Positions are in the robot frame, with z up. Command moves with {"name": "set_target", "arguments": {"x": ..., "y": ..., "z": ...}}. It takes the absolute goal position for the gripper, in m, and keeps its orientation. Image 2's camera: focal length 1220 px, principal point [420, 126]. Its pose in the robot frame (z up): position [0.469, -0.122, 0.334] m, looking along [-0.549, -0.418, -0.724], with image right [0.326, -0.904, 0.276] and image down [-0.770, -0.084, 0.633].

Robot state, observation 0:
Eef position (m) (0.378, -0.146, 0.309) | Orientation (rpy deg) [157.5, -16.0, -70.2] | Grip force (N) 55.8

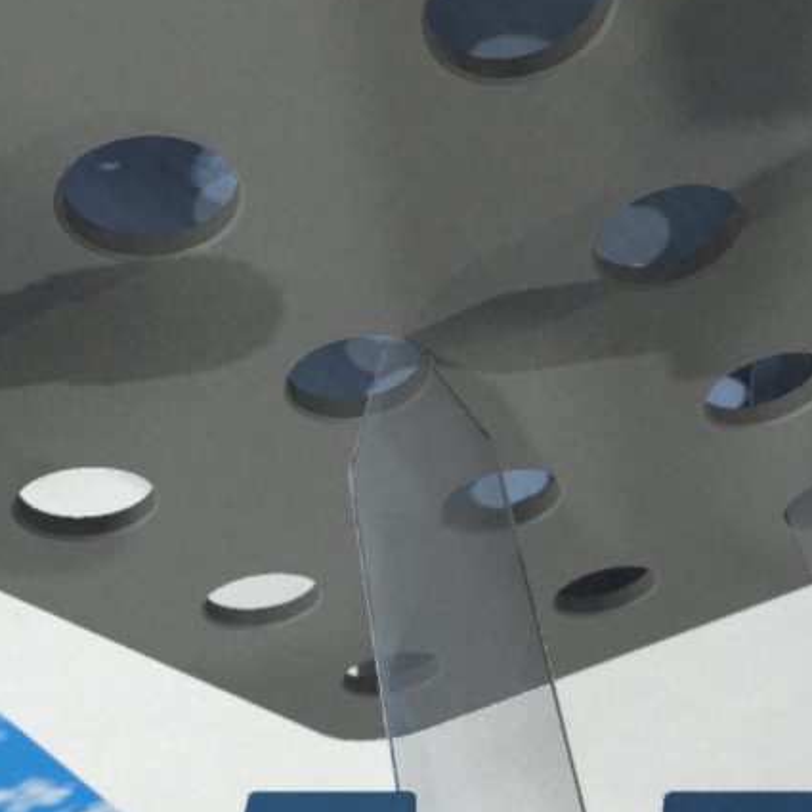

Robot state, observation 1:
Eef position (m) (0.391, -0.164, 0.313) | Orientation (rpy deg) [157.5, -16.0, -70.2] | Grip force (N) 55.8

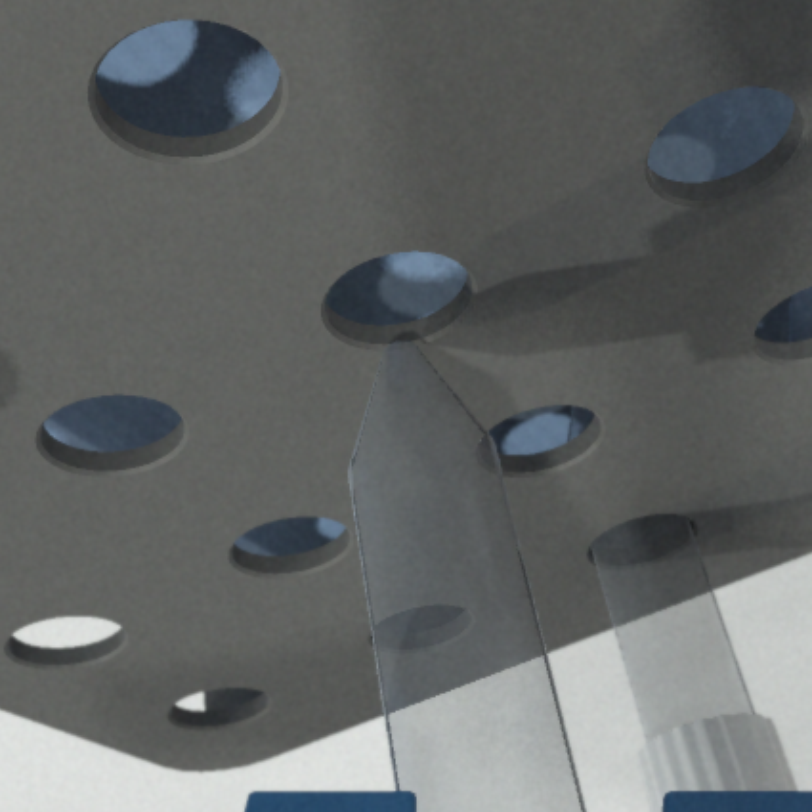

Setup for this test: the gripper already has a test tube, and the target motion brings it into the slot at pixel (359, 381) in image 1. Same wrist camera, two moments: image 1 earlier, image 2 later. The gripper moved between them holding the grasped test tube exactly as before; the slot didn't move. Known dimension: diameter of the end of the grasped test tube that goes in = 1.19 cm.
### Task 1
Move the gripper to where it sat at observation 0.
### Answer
{"name": "set_target", "arguments": {"x": 0.378, "y": -0.146, "z": 0.309}}

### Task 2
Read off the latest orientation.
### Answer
[157.5, -16.0, -70.2]

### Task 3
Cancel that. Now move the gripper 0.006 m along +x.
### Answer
{"name": "set_target", "arguments": {"x": 0.397, "y": -0.164, "z": 0.313}}
